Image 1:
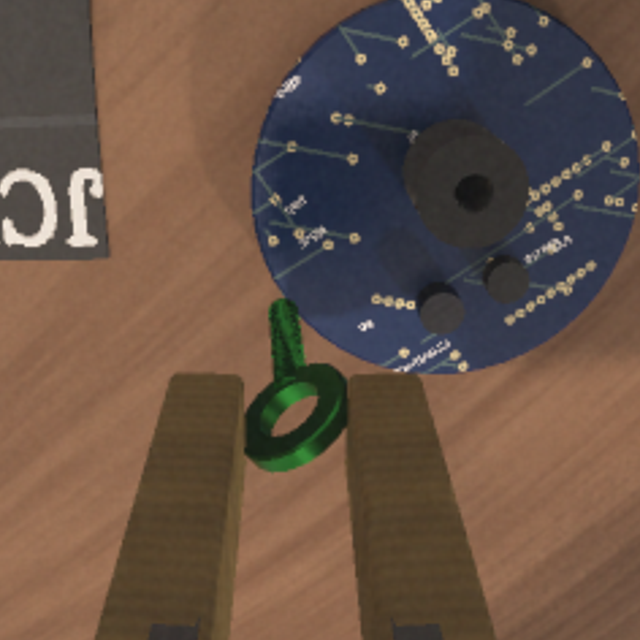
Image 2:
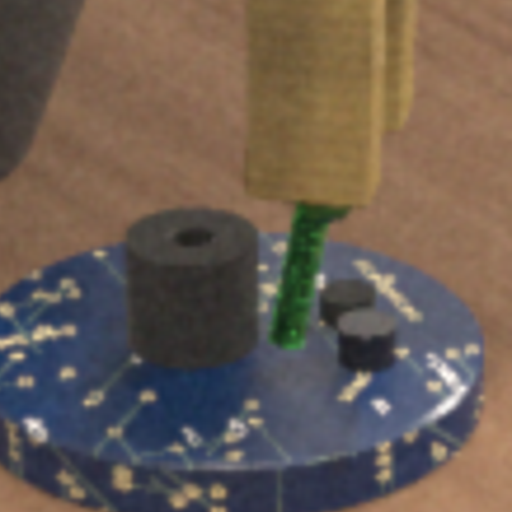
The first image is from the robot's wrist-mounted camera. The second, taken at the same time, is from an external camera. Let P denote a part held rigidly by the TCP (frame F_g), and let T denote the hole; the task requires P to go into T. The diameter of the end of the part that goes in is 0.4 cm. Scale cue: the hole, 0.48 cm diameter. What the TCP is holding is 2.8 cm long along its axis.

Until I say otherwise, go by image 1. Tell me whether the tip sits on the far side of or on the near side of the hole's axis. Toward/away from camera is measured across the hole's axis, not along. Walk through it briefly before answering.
Image 1: tip at (283, 310), hole at (473, 192)
Image 2: tip at (285, 342), hole at (191, 236)
Let g be the gap along the axis, d the offset away from image 1's camera, and s the offset to the right in image 1
s ≈ -28.1 mm
In image 1 it looks -4.2 mm out along the axis: 0.33 g + 0.86 d + 0.39 s = -4.2
In image 2 it looks -11.4 mm out along the axis: 0.9 g + 0.03 d + 0.43 s = -11.4
Solving: g = 0.5 mm, d = 7.7 mm
Answer: far side

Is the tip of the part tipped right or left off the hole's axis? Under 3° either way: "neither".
neither

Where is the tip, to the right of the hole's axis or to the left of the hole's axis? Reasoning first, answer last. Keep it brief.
Tip at (283, 310), hole at (473, 192)
Gap along the axis ≈ 0.5 mm
Pushed straight in, it lands at (283, 308)
Its miss has a component of 217.4 px left
Scale that way ≈ 7.74 px/mm
Offset = 217.4 / 7.74 = 28.1 mm
Answer: left

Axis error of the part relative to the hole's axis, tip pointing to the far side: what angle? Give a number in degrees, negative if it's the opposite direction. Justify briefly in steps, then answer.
If it were straight, the part would be seen about 23° from end-on
It's seen about 33° from end-on
Its tail end leans 33 - 23 = 10° to the far side, so its tip points to the near side
Answer: -10

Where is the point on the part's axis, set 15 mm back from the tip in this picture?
(290, 379)

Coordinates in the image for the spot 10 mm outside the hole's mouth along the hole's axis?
(491, 213)

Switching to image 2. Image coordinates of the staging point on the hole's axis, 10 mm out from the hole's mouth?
(189, 154)

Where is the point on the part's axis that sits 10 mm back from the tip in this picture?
(302, 257)

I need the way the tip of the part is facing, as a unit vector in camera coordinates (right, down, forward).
[-0.15, 0.87, 0.48]

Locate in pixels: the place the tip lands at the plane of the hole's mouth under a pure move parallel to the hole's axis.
(285, 346)
